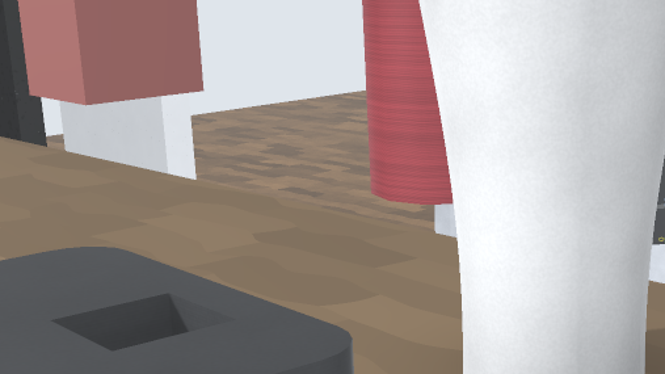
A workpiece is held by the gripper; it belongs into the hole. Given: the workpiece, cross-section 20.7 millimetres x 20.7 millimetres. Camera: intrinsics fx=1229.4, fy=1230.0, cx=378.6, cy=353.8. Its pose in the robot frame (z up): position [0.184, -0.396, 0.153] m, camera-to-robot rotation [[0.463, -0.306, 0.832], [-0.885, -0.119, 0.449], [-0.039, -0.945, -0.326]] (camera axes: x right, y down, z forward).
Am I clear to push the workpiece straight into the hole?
Yes. It's lined up and straight, so slide it straight in.

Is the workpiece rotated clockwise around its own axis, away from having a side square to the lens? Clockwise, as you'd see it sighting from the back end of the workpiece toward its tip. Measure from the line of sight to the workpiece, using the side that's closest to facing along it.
No

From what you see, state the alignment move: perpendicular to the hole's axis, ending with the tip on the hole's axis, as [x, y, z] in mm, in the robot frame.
[0.8, 0.2, 0.0]

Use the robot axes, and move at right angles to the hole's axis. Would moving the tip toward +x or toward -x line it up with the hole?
+x

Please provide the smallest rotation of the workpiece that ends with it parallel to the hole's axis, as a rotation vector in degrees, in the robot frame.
[0, 0, 0]

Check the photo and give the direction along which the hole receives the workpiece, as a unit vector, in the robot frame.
[0.00, 0.00, -1.00]

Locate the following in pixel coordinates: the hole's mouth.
(142, 320)

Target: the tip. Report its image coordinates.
(116, 93)

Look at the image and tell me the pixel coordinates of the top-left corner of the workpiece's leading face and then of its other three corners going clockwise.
(29, 94), (142, 82), (203, 91), (85, 105)

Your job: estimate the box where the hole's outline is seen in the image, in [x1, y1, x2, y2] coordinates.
[50, 293, 236, 351]

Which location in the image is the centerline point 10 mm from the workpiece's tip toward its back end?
(109, 29)

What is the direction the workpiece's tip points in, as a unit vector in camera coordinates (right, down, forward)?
[0.04, 0.94, 0.33]

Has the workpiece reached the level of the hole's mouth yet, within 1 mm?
No

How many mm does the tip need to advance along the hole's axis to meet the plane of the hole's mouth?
39.0 mm

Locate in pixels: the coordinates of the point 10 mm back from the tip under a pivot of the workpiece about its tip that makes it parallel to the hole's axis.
(109, 29)

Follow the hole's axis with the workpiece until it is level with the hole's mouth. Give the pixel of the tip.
(140, 321)
